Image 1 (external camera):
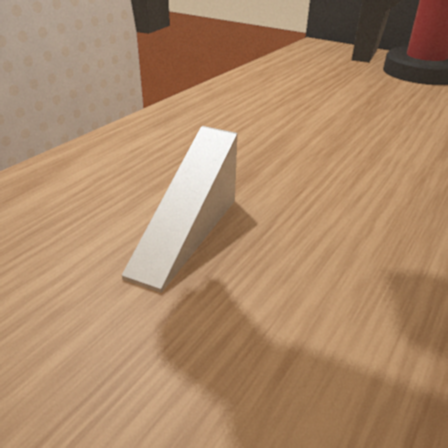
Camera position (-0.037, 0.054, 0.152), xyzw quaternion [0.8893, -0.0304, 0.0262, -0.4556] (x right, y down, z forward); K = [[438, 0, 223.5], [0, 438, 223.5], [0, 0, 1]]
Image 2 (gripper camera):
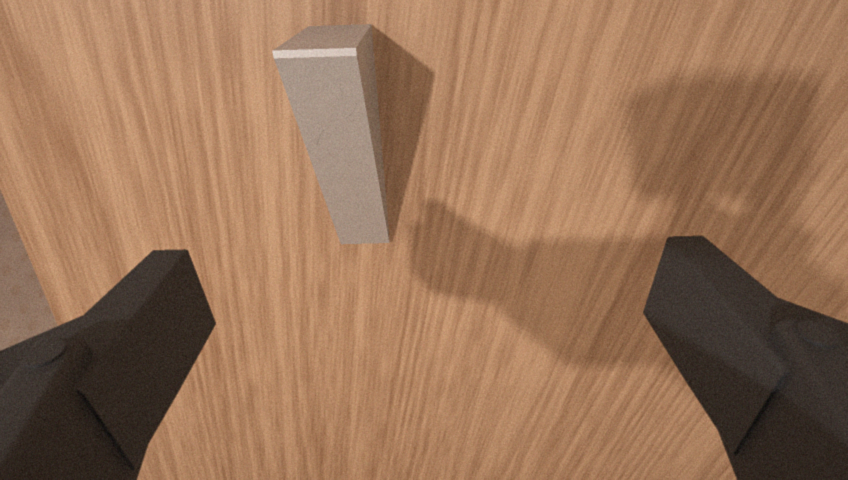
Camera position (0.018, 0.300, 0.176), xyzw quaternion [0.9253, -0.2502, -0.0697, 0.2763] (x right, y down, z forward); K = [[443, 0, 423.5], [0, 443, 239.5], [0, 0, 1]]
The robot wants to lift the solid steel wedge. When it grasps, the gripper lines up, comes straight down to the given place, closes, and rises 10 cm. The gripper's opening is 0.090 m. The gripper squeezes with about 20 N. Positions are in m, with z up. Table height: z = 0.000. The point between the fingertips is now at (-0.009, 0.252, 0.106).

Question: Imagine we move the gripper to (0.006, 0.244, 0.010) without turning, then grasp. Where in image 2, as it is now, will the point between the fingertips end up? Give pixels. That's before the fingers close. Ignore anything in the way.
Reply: (467, 120)

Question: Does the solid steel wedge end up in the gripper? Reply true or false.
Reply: false

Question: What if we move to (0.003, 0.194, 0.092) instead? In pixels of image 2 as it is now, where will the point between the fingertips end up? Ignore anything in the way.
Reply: (564, 371)

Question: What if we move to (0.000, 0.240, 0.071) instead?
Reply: (476, 218)

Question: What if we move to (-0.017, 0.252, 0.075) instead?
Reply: (399, 219)

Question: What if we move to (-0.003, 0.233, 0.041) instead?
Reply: (466, 193)
